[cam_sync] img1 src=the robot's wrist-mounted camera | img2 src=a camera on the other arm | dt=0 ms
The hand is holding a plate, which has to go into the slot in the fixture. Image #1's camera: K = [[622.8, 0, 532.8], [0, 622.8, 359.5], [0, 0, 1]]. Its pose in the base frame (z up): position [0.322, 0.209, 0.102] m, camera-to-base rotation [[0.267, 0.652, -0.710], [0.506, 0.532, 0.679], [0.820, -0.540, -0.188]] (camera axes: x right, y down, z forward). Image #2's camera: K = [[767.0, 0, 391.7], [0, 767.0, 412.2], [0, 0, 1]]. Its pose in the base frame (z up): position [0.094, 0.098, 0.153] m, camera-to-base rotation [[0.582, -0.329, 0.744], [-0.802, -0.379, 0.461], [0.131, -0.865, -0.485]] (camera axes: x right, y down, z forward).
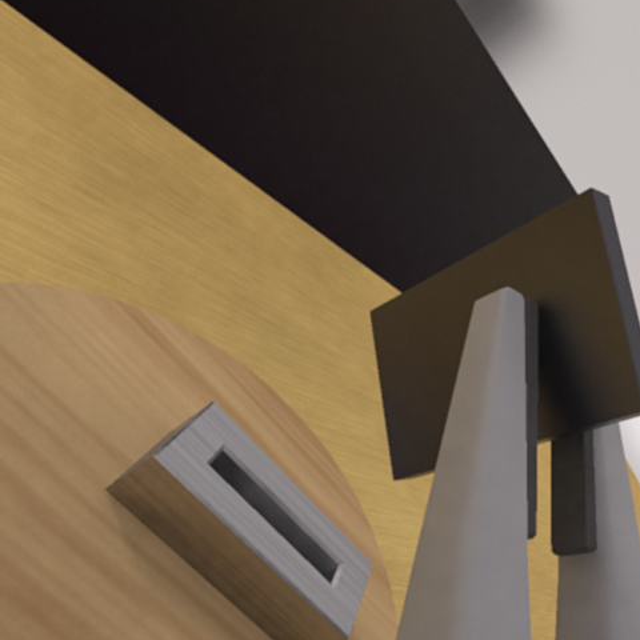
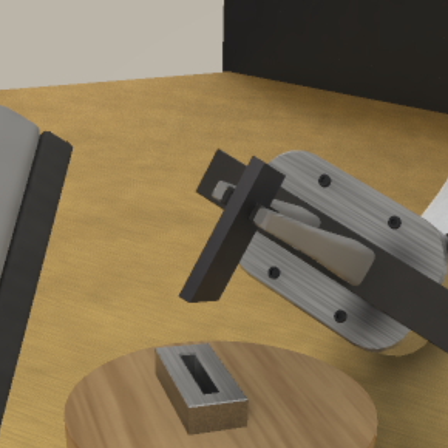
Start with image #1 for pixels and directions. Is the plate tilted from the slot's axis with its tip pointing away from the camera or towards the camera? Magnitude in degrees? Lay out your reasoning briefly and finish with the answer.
If it were straight, the plate would be seen about 67° from end-on
It's seen about 40° from end-on
Its back end leans 67 - 40 = 27° towards the camera, so its tip points away from the camera
Answer: 27° away

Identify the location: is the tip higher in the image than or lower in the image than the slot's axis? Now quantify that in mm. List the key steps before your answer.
Tip at (390, 394), slot at (280, 516)
Gap along the axis ≈ 29.0 mm
Pushed straight in, it lands at (258, 483)
Its miss has a component of 39.9 px up in the image
Scale that way ≈ 5.83 px/mm
Offset = 39.9 / 5.83 = 6.8 mm
Answer: 6.8 mm higher

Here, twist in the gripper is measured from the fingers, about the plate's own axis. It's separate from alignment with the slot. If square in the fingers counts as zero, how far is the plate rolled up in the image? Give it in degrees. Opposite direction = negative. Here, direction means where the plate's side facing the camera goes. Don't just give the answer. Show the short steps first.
Across its tip, its midline runs from (378, 313) to (402, 480)
Square in the fingers, that would run from (399, 319) to (379, 478)
So it's rolled about 17° down in the image
Answer: -17

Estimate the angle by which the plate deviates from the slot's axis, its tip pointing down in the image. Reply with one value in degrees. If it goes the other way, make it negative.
-9

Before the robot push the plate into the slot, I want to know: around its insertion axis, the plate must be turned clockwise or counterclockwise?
Counterclockwise

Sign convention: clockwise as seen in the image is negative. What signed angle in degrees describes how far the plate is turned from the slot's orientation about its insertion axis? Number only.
-39
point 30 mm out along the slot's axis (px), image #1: (417, 426)
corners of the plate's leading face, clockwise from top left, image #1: (368, 311), (388, 314), (412, 478), (392, 481)
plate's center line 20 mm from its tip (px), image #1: (475, 358)
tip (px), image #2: (199, 298)
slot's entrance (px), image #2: (199, 372)
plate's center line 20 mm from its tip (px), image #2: (229, 242)
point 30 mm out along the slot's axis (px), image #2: (200, 287)
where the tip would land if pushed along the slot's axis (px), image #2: (198, 381)

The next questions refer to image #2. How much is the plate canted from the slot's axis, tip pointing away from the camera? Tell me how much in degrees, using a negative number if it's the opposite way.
-10
